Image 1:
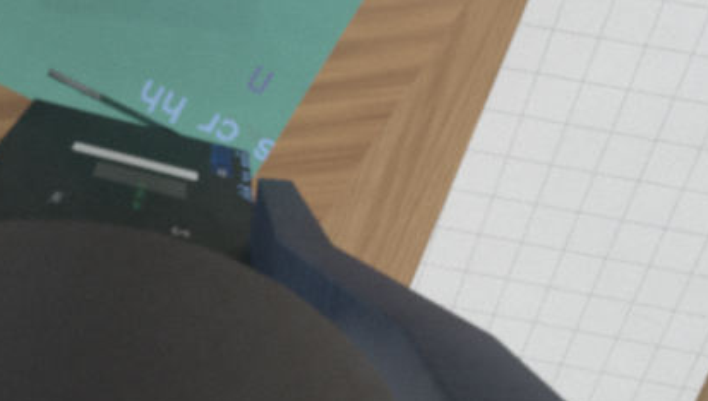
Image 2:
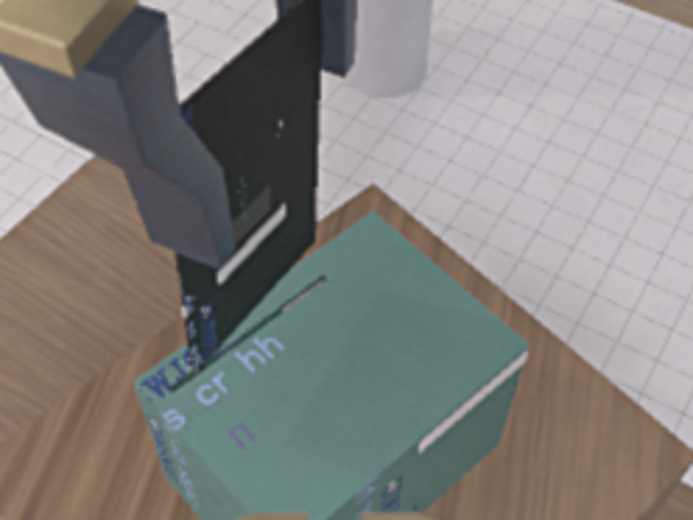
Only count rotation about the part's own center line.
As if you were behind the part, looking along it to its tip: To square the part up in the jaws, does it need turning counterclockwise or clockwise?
counterclockwise
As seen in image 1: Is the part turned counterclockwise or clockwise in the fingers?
clockwise
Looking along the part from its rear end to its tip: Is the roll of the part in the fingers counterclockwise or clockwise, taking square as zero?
clockwise
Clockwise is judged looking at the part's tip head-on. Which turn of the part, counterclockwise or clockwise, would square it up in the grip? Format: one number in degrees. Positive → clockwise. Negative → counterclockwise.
9
